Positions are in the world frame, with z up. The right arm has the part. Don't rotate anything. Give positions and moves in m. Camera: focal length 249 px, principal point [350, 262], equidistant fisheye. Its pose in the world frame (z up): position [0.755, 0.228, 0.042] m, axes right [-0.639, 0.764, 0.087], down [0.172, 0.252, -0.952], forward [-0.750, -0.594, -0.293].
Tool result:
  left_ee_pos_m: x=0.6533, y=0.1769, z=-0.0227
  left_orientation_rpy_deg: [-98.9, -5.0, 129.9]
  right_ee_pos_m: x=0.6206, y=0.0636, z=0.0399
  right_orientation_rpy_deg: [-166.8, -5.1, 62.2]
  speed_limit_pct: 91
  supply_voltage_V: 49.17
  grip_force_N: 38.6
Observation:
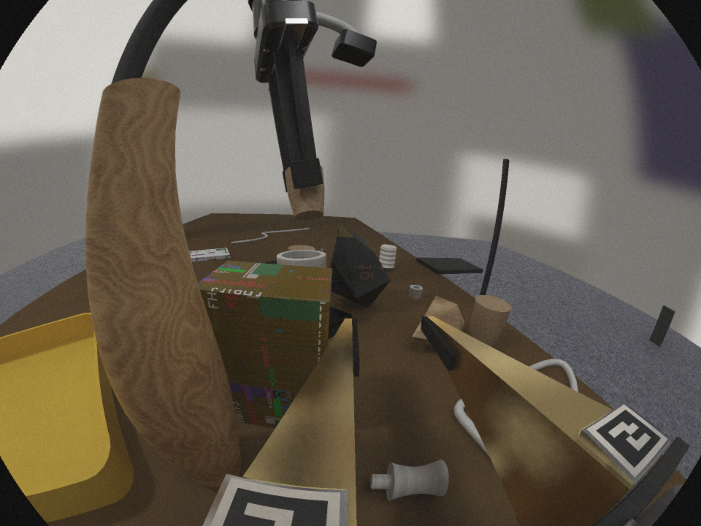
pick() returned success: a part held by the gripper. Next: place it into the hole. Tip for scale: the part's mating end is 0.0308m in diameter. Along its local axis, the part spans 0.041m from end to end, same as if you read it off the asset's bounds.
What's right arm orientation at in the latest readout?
[-166.8, -5.1, 62.2]
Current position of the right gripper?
x=0.6206, y=0.0636, z=0.0399
